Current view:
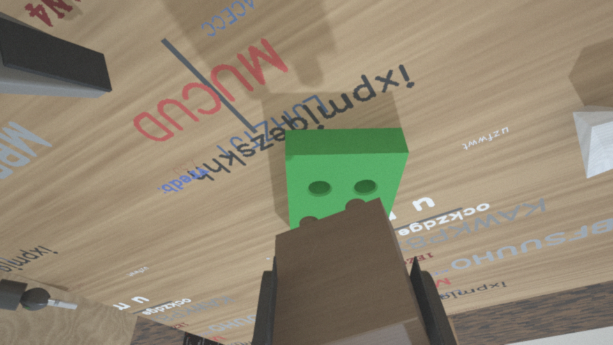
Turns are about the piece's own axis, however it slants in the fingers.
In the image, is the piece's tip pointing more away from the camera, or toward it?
Away
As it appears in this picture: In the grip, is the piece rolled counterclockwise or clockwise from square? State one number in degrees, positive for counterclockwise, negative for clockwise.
25
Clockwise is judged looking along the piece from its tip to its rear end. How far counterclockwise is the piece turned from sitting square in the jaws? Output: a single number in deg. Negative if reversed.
-25
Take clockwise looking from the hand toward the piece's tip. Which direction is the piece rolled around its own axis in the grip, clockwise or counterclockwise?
Counterclockwise
